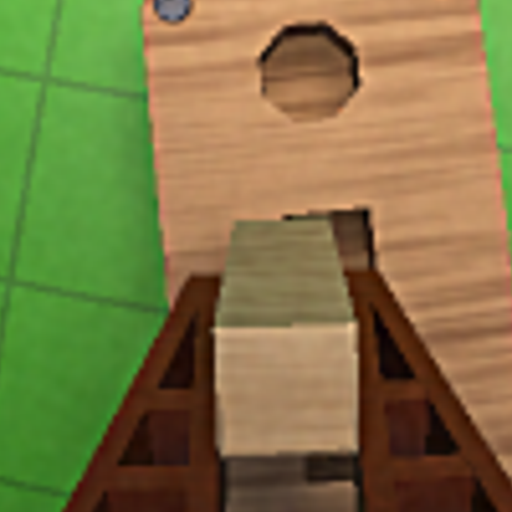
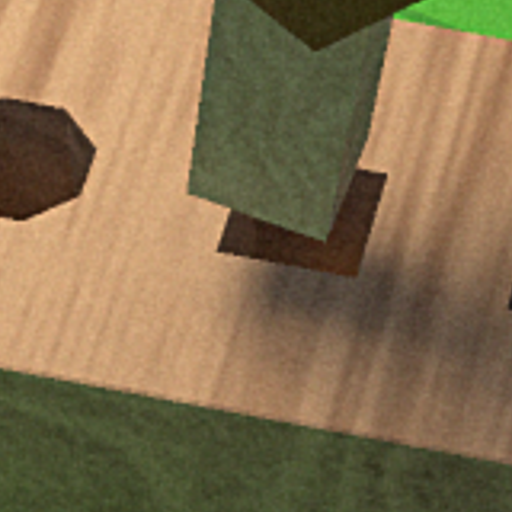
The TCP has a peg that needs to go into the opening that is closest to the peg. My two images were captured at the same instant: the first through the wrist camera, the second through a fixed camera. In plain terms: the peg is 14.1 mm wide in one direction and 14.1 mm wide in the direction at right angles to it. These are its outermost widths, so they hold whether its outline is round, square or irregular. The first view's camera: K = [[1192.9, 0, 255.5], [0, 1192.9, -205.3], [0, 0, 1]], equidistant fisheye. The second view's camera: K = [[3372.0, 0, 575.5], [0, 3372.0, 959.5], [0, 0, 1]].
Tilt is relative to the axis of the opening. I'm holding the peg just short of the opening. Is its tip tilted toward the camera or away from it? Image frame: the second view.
Away from the camera.
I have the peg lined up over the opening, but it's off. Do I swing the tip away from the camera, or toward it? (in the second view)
Toward the camera.
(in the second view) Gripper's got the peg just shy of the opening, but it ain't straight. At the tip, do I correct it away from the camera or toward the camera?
Toward
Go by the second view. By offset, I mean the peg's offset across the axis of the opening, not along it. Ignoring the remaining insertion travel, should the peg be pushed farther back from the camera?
Yes.
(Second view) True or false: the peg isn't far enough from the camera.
True
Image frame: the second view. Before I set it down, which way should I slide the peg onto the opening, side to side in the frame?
Right
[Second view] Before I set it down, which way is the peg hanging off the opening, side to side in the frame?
Left
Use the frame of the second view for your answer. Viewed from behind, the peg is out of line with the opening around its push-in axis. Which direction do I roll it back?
Counterclockwise
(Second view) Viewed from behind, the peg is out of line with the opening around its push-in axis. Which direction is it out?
Clockwise
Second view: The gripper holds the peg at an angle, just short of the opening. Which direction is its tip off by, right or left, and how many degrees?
Left, 8 degrees
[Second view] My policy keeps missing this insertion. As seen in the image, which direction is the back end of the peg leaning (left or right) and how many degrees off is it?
Right, 8 degrees
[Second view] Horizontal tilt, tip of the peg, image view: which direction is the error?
Left
